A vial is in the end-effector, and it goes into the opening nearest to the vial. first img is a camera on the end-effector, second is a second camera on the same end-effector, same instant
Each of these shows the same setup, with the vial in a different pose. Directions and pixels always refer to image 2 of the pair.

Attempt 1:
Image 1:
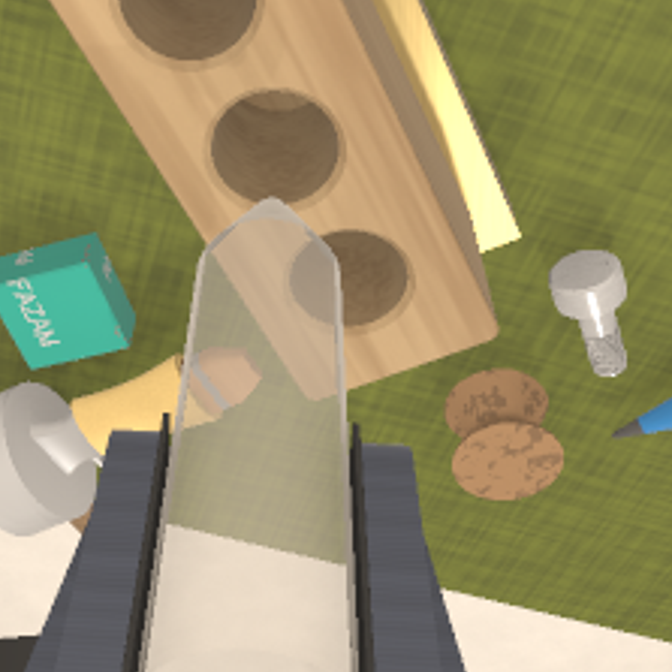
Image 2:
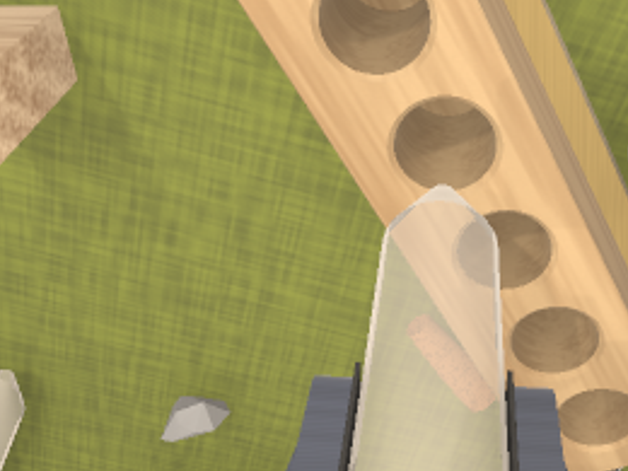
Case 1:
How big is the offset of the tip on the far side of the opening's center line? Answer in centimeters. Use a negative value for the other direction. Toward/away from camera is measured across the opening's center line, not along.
0.00

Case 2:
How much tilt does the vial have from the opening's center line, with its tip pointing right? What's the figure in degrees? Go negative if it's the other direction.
0

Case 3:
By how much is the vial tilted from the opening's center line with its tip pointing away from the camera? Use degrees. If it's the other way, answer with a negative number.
0
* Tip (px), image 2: (442, 196)
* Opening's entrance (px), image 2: (444, 149)
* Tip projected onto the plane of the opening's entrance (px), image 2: (444, 149)
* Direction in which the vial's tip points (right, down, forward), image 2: [0.07, -0.61, 0.79]

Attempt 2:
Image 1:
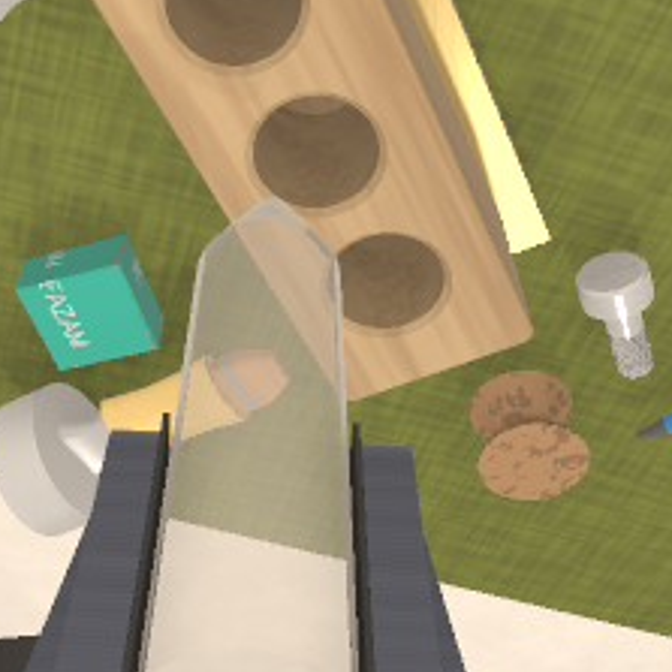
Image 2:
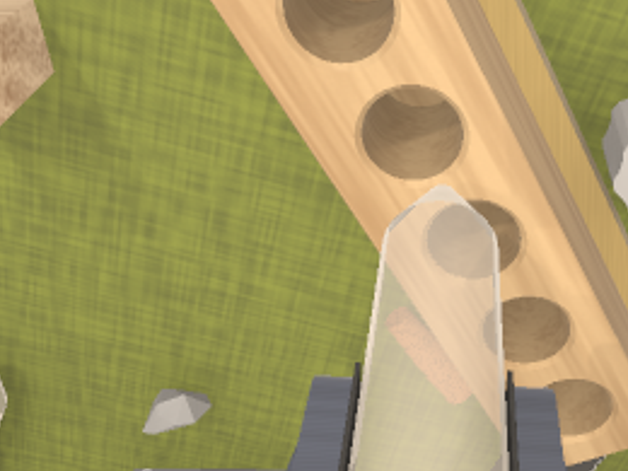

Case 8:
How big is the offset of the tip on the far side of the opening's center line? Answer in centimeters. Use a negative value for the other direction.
0.10

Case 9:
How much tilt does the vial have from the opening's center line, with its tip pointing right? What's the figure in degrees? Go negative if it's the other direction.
0

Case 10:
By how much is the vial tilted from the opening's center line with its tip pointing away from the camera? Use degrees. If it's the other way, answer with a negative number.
0
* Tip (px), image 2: (442, 196)
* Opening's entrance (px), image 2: (411, 138)
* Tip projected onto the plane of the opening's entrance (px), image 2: (445, 145)
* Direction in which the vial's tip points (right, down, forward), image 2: [0.07, -0.61, 0.79]

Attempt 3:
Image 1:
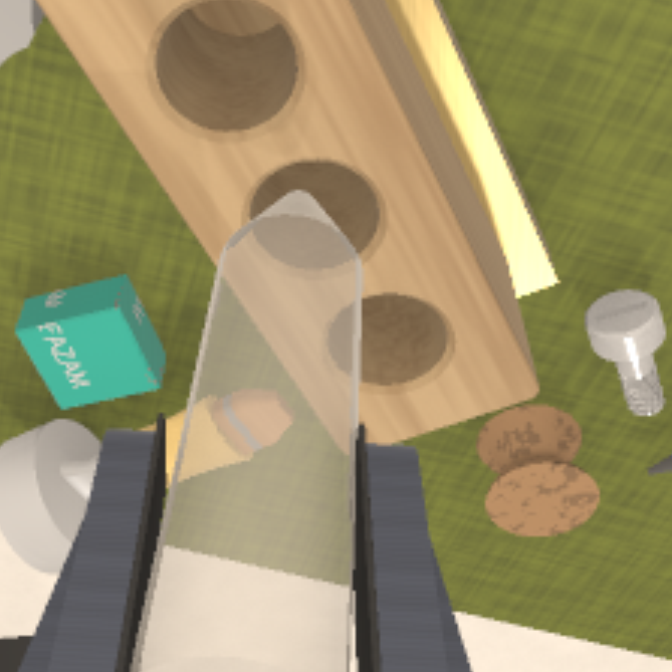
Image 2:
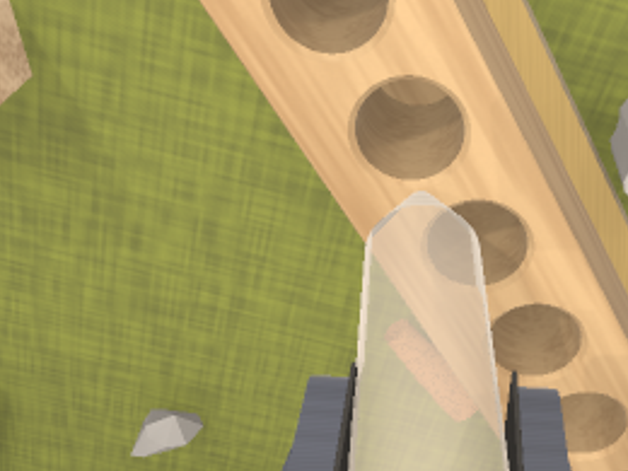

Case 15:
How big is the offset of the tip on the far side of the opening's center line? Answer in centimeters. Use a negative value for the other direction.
0.85

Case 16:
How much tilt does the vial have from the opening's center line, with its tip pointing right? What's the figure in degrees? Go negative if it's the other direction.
-3

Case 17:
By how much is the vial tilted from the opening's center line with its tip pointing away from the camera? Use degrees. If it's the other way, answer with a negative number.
1
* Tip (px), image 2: (420, 202)
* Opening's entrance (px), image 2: (409, 134)
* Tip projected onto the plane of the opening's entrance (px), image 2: (422, 177)
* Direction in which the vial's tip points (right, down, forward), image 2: [0.00, -0.59, 0.81]
